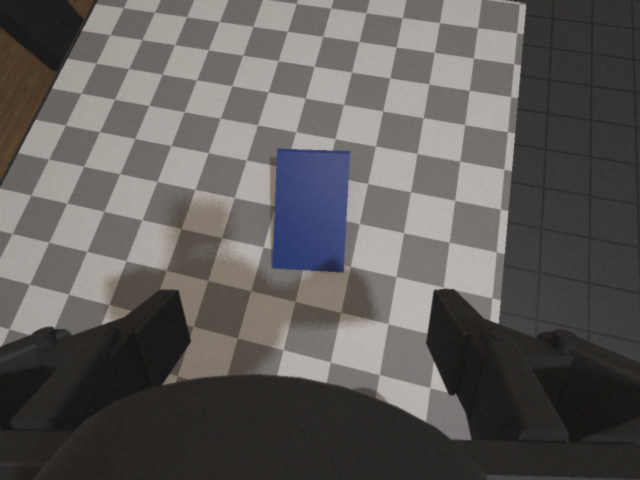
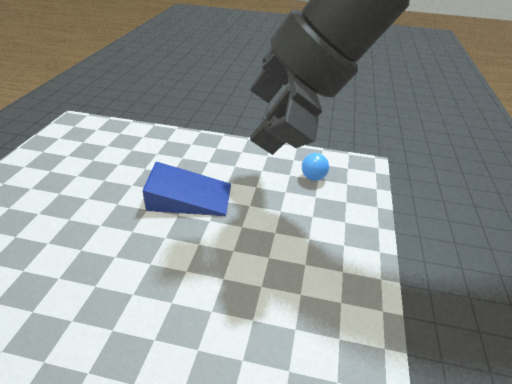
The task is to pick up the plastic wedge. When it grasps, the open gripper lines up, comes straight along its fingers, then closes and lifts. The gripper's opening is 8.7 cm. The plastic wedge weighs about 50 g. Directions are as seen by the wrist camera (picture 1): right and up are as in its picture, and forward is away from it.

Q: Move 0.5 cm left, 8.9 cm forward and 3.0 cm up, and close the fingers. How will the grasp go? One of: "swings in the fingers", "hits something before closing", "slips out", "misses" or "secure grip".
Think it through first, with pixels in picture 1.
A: Open fingertips: [241, 237] and [369, 235]
Their height above the table: 1.0 cm
Way in: clear.
The fingers overlap it by 0.4 cm from their tips.
Width at the pads: 4.9 cm
Once gripped, the pads press on it about 10° from head-on.
Weight: about 50 g
Center of mass: [312, 199]
The pads can hold that.
Answer: secure grip

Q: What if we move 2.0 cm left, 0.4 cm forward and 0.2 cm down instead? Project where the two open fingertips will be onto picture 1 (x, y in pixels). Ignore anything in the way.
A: [137, 318] and [370, 319]

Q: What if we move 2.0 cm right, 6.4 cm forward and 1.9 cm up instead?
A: [271, 255] and [420, 254]
